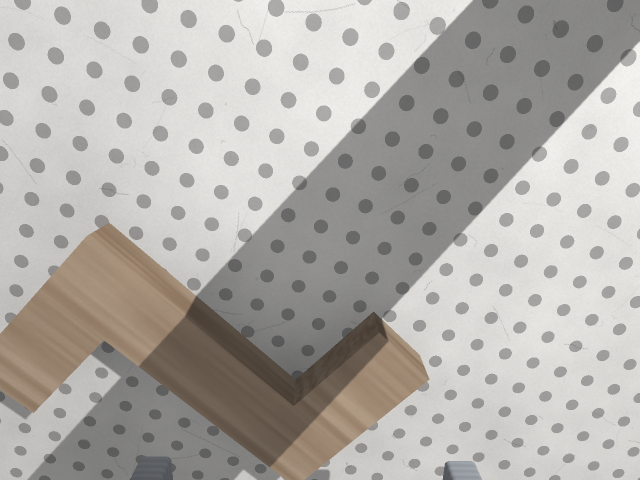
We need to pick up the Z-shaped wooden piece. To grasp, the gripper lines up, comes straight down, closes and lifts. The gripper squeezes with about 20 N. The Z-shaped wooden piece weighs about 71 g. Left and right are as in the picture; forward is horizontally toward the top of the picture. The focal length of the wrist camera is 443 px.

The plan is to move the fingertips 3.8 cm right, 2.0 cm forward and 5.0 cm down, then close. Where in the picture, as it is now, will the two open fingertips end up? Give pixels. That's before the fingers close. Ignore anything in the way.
[297, 339] and [504, 343]

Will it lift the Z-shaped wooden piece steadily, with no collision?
No
